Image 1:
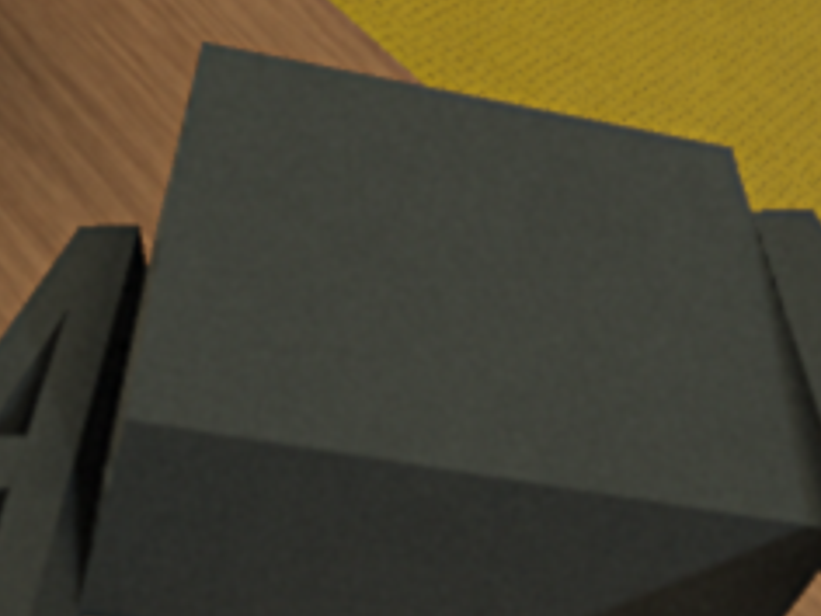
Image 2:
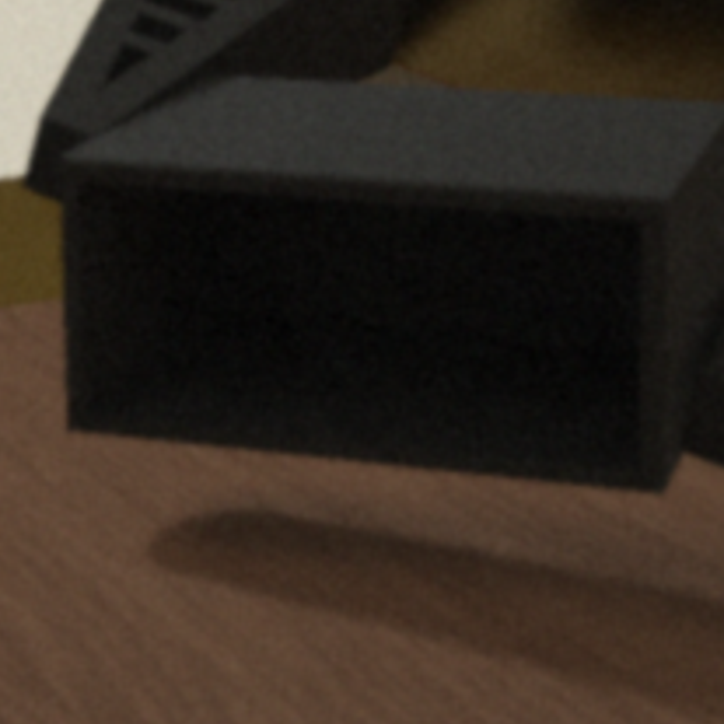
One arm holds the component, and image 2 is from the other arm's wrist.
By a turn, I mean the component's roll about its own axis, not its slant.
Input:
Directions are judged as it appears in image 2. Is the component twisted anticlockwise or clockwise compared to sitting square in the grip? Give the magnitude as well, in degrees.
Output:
17 degrees anticlockwise

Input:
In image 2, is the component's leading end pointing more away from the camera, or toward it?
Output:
toward

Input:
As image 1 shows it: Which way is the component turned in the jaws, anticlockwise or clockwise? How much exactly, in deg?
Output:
17 degrees clockwise

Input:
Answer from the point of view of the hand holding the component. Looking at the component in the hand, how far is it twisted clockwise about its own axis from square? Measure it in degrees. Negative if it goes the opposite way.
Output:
17

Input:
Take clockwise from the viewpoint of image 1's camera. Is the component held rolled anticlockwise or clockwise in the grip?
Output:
clockwise
